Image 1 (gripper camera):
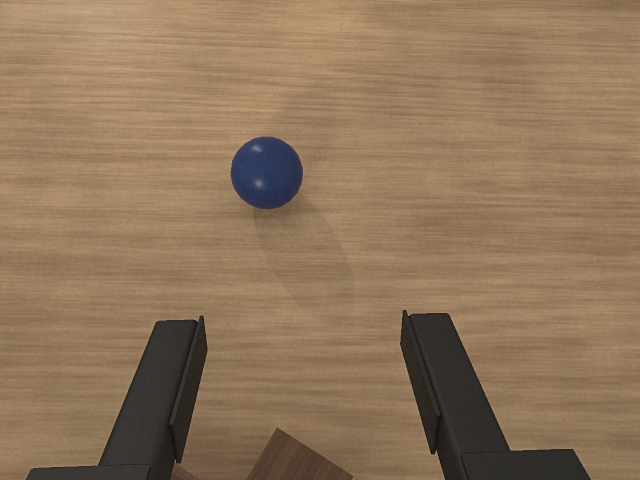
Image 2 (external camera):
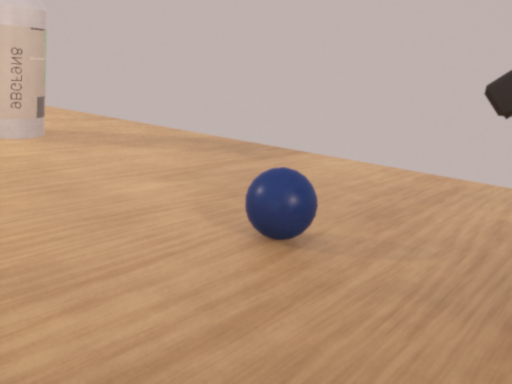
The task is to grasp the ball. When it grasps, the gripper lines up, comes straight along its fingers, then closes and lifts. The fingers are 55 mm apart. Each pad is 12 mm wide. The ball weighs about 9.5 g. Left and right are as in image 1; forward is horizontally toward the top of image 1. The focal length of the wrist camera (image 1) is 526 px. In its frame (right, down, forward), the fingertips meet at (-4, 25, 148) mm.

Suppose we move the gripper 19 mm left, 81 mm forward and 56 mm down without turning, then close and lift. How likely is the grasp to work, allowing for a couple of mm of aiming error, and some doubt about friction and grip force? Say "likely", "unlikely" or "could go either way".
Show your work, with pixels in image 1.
Open fingertips: (200, 179) and (325, 177)
Their height above the table: 12 mm
Way in: clear.
The fingers overlap it by 17 mm from their tips.
Width at the pads: 31 mm
Once gripped, the pads press on it head-on.
Weight: about 9.5 g
Center of mass: (266, 173)
The pads can hold that.
Answer: likely
